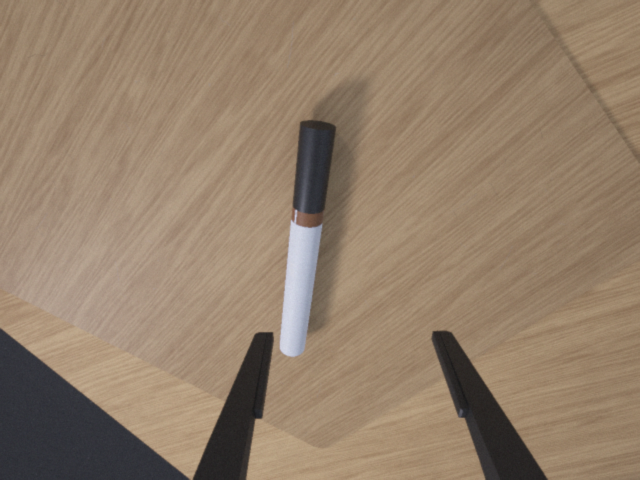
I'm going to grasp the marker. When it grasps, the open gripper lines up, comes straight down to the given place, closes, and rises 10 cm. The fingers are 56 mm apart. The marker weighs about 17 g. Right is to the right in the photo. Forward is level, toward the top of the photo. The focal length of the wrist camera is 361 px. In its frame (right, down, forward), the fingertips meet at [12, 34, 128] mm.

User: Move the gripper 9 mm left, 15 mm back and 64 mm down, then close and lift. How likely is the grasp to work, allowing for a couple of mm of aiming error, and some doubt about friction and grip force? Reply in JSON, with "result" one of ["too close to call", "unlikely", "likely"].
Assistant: {"result": "unlikely"}
